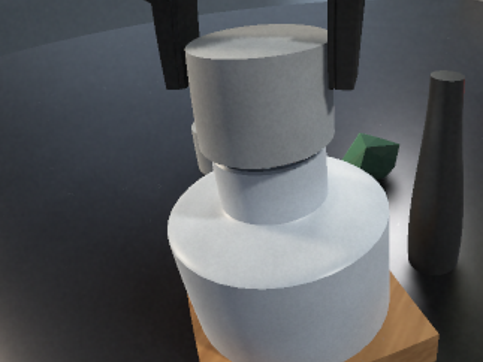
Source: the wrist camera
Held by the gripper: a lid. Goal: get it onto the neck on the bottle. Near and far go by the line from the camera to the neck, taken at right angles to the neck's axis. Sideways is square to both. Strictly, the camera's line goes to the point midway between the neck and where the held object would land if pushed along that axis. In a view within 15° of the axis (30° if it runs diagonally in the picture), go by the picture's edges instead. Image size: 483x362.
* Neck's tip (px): [267, 143]
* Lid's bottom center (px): [266, 134]
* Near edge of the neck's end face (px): [271, 170]
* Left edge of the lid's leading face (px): [199, 143]
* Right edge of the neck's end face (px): [322, 136]
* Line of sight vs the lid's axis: 65°
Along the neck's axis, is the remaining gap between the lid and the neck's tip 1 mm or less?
No
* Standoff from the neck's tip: 0.0032 m
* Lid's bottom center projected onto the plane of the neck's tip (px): [267, 143]
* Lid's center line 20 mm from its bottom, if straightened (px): [260, 72]
